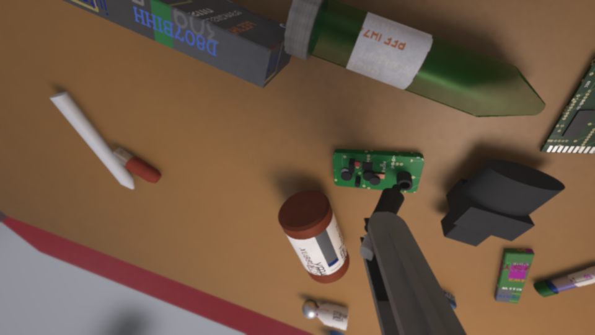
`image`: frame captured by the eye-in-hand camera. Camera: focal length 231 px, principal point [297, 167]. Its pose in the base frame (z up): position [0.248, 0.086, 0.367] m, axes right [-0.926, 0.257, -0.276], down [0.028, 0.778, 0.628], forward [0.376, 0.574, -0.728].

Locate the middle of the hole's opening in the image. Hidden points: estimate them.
[404, 185]
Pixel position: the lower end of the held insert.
[397, 187]
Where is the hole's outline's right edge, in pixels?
[410, 185]
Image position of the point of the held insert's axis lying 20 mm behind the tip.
[385, 211]
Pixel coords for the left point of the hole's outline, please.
[399, 185]
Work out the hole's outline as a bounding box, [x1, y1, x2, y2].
[399, 181, 410, 189]
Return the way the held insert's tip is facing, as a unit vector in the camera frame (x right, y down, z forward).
[0.55, -0.64, 0.54]
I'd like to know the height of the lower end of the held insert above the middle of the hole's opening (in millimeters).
2.5
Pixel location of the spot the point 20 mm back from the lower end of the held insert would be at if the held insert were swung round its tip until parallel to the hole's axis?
[398, 212]
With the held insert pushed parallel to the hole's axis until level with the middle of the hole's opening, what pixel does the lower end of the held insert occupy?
[396, 184]
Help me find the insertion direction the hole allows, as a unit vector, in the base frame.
[0.00, 0.00, -1.00]
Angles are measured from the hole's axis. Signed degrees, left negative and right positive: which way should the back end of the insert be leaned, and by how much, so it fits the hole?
+19°
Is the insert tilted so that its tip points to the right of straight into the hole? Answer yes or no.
yes
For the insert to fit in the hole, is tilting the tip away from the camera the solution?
Yes
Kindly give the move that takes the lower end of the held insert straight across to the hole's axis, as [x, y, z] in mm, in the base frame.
[-4.3, 1.0, 0.0]
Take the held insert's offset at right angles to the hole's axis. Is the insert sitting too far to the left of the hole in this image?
Yes
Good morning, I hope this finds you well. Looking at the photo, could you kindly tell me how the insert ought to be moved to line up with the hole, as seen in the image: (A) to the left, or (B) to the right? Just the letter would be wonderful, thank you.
B
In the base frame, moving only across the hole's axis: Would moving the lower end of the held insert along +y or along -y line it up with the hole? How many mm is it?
1.0 mm +y
